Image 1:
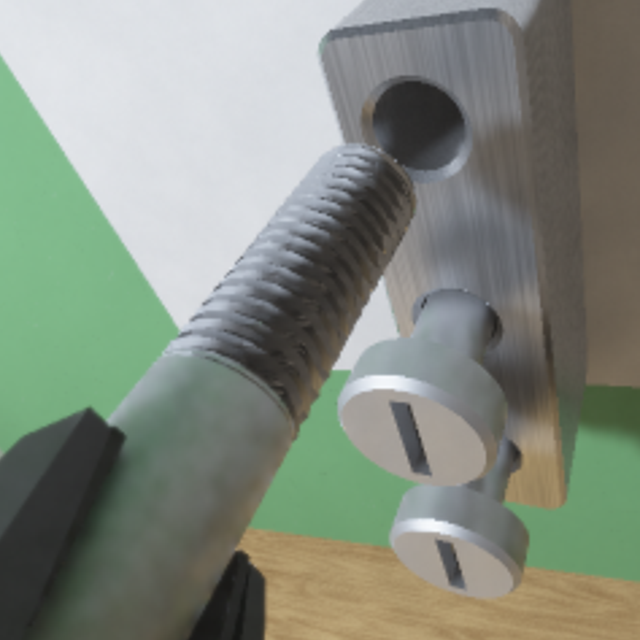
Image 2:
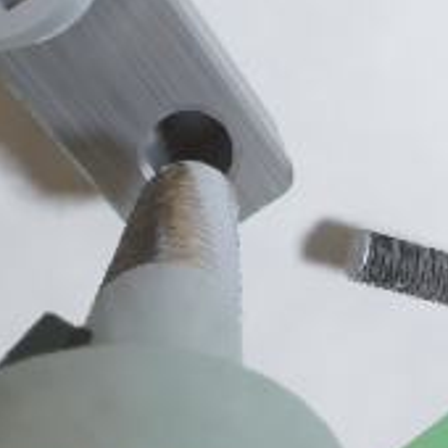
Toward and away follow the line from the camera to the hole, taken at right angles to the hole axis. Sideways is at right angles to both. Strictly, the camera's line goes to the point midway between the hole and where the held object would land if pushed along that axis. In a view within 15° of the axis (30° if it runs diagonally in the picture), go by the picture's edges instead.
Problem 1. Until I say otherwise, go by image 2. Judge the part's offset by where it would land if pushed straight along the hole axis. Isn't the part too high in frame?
No
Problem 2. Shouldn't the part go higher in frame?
Yes
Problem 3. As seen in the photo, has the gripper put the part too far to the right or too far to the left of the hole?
It has put it too far to the right.
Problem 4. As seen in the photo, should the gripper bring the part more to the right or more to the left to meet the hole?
It should bring it more to the left.
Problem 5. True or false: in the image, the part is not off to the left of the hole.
True
